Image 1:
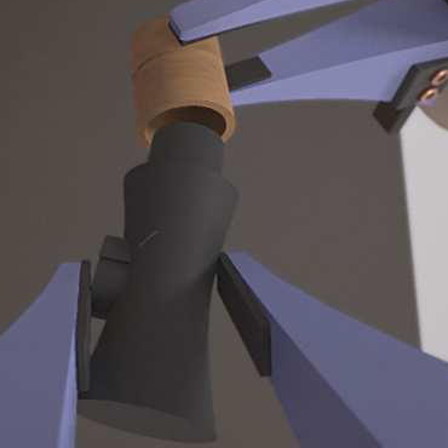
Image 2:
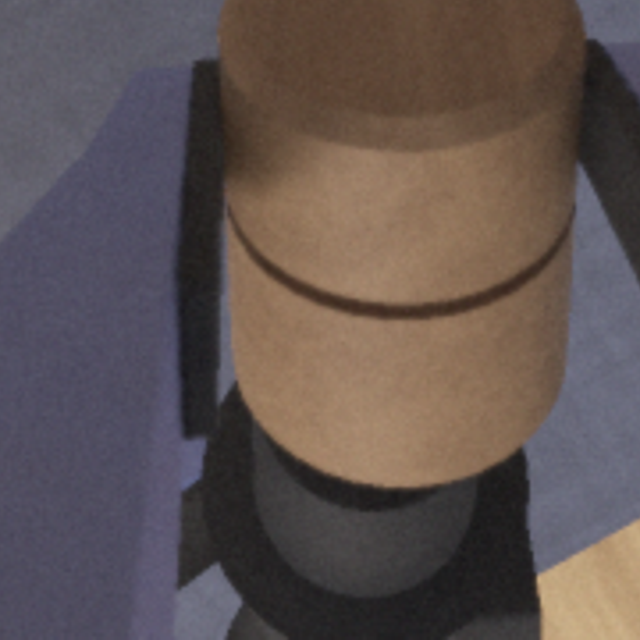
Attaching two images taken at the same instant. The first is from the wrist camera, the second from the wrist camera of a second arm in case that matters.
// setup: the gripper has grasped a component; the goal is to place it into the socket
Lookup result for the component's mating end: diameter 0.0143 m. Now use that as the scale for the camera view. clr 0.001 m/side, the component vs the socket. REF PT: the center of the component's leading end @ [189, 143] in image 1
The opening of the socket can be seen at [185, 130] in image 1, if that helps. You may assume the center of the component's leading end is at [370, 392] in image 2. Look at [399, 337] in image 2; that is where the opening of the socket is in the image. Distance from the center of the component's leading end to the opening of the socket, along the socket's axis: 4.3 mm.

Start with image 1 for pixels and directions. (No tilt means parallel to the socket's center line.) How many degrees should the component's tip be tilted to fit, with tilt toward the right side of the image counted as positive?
-15°
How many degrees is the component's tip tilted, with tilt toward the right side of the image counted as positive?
15°
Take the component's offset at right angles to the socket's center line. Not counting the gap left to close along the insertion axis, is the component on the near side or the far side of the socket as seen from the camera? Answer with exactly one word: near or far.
near
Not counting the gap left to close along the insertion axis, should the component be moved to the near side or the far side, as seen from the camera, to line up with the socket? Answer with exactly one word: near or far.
far
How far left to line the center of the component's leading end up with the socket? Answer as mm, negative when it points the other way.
0.3
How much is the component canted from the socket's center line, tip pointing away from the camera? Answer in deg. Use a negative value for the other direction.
3
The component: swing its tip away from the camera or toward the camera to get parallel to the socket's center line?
Toward
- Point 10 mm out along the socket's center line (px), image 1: [192, 174]
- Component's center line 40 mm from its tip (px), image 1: [150, 366]
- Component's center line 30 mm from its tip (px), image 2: [357, 596]
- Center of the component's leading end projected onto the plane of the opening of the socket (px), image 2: [370, 339]
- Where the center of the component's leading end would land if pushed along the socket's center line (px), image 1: [186, 125]
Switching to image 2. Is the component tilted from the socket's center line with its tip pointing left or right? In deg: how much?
Right, 2°
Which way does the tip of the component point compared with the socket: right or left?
Right
